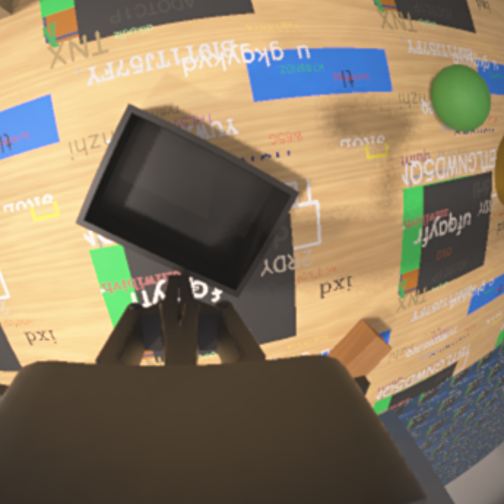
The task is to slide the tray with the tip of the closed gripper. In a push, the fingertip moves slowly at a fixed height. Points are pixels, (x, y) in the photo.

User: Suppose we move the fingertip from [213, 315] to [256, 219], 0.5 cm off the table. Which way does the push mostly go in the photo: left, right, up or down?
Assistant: up

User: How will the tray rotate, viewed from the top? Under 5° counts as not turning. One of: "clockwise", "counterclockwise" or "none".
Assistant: counterclockwise
